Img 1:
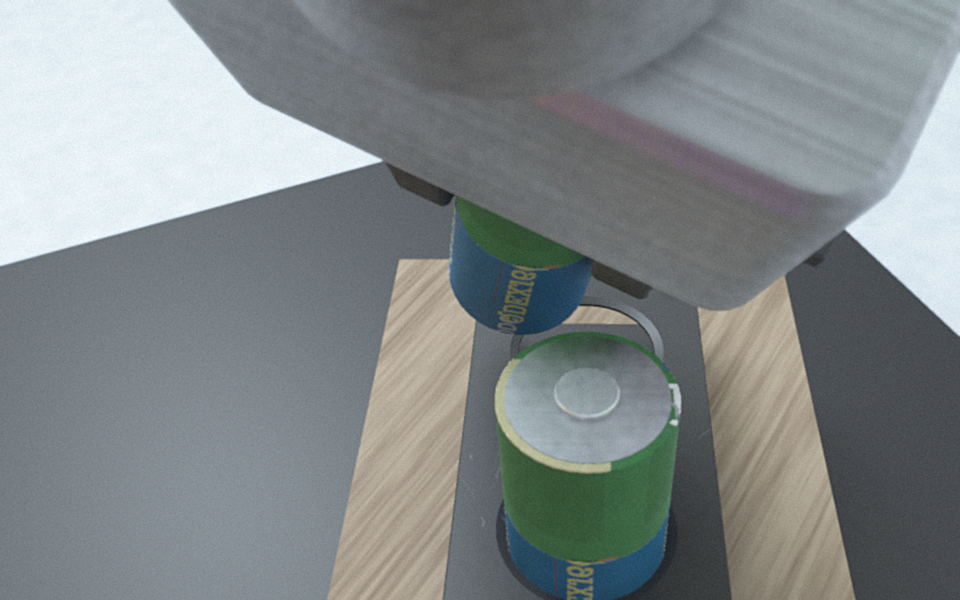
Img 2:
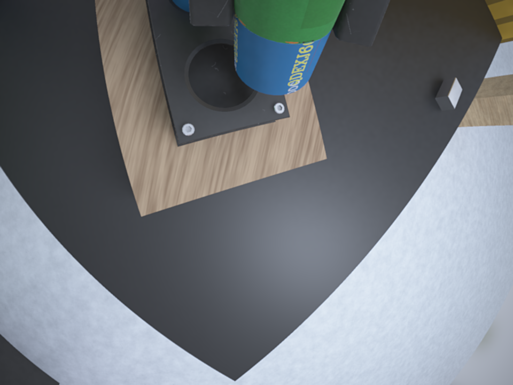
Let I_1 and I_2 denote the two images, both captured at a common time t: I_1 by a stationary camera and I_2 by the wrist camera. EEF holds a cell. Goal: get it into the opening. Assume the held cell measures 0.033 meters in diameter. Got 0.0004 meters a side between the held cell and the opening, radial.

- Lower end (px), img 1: [517, 272]
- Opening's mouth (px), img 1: [585, 348]
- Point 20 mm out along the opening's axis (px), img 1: [586, 289]
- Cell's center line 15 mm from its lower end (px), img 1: [525, 240]
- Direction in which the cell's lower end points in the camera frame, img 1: [-0.07, 0.43, 0.90]
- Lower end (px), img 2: [273, 62]
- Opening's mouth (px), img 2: [223, 73]
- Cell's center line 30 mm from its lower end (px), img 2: [284, 12]
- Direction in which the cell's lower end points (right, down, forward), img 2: [-0.06, 0.16, 0.99]
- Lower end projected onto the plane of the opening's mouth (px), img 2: [257, 76]
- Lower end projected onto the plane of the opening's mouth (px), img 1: [521, 335]

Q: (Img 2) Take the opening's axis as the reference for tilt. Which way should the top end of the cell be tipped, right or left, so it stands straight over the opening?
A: It should be tipped right.

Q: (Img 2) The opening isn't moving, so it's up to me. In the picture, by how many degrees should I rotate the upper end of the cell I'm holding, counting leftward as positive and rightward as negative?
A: -15°

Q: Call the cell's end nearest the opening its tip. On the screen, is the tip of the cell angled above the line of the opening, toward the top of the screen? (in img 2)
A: No
